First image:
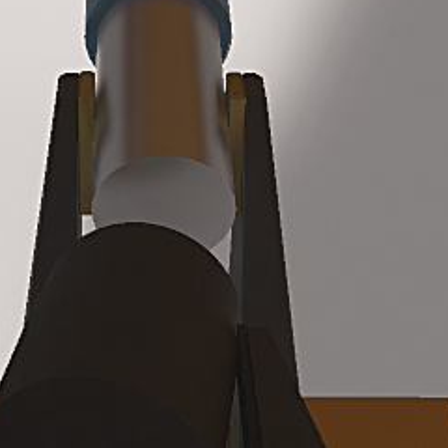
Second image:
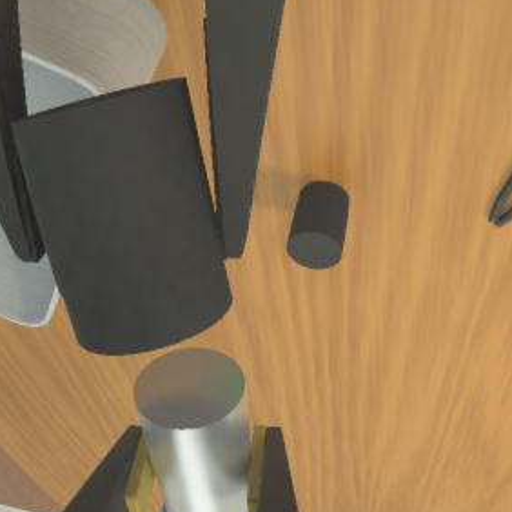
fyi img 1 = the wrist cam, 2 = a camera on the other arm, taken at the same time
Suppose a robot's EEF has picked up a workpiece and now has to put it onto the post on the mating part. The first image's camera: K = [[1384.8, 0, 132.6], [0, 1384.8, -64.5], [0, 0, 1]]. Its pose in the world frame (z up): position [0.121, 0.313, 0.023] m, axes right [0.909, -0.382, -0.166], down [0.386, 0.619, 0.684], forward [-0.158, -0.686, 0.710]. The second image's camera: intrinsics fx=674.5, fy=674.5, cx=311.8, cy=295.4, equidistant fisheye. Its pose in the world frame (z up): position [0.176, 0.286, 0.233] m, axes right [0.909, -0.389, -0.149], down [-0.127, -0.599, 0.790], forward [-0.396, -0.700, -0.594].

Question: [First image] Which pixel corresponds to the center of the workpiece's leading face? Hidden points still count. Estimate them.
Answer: (142, 311)
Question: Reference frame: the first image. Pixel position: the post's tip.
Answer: (163, 210)
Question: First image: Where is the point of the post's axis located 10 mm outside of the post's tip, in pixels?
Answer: (165, 264)
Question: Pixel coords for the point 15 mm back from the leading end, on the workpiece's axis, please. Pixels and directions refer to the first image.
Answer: (122, 379)
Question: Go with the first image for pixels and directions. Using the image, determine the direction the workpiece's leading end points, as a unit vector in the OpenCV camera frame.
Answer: [0.16, -0.27, 0.95]
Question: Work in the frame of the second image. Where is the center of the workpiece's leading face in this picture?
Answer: (154, 317)
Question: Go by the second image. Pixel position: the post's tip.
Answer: (188, 386)
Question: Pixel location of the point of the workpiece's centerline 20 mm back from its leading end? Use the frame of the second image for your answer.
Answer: (121, 193)
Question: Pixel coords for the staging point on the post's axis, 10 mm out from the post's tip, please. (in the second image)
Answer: (180, 343)
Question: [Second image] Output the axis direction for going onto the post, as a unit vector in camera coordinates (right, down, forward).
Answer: [0.01, 0.78, 0.63]
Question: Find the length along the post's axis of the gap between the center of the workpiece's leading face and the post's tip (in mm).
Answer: 16.8
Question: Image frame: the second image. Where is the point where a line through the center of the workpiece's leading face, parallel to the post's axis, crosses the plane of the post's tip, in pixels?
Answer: (170, 392)
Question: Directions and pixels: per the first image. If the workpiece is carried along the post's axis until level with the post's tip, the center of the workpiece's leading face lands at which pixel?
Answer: (141, 218)
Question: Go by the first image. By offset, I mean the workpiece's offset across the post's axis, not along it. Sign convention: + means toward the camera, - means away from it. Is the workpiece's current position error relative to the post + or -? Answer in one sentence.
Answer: The error is -.
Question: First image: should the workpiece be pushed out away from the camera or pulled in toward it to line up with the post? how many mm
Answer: pulled in toward the camera, 1.3 mm
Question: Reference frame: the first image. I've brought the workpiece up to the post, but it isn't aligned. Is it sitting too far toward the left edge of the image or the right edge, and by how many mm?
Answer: The left edge, 3.1 mm
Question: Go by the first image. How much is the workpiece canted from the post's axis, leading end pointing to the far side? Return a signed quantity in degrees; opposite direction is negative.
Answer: 16.5
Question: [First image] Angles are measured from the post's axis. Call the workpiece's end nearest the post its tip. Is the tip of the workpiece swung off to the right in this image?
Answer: Yes.
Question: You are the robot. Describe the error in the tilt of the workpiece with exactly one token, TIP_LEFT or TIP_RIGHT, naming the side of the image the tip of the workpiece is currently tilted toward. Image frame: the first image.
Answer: TIP_RIGHT
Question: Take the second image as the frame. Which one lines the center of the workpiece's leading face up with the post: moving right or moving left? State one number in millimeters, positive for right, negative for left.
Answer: 3.3
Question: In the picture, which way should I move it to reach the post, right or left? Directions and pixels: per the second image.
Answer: right
